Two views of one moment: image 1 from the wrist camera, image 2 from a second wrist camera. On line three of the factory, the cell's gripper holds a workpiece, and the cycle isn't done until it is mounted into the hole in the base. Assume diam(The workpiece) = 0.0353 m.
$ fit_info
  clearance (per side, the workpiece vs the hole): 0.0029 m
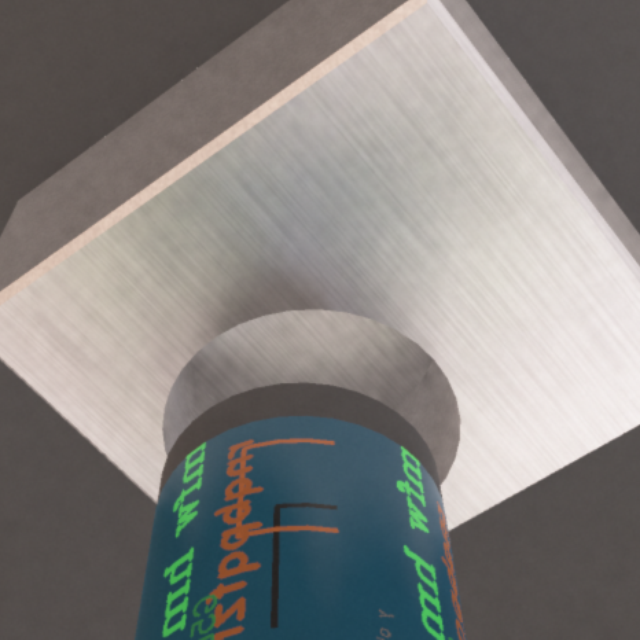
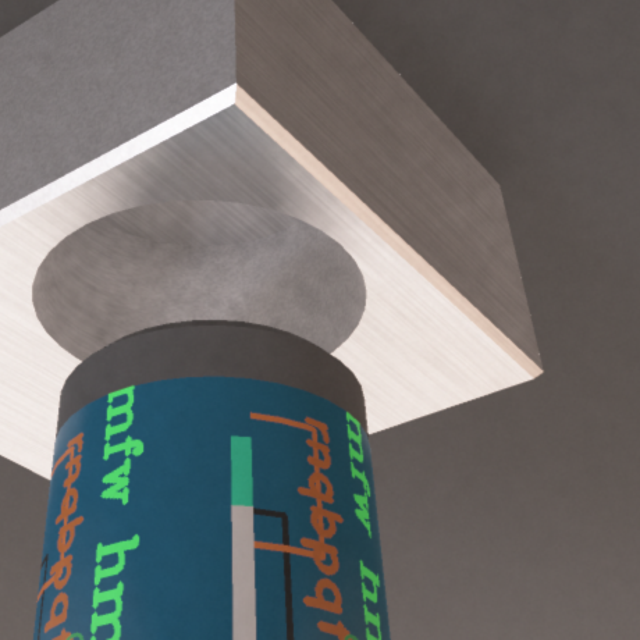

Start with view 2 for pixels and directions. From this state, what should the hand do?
It's lined up and straight, so guide it straight in.
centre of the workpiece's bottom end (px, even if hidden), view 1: (300, 483)
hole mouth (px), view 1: (311, 434)
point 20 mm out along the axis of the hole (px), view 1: (313, 546)
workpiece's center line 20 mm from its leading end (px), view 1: (300, 614)
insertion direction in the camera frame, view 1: [0.00, -0.41, 0.91]
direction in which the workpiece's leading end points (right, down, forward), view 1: [0.00, -0.41, 0.91]
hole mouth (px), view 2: (199, 304)
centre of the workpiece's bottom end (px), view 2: (212, 393)
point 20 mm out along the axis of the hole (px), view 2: (197, 458)
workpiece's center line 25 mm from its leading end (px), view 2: (211, 615)
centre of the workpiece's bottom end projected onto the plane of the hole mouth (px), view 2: (212, 312)
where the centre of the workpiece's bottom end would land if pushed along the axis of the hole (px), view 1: (300, 424)
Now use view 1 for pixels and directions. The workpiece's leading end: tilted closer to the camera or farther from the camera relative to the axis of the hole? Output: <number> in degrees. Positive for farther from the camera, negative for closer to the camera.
0
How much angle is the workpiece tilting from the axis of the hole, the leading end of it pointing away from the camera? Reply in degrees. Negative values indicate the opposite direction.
0
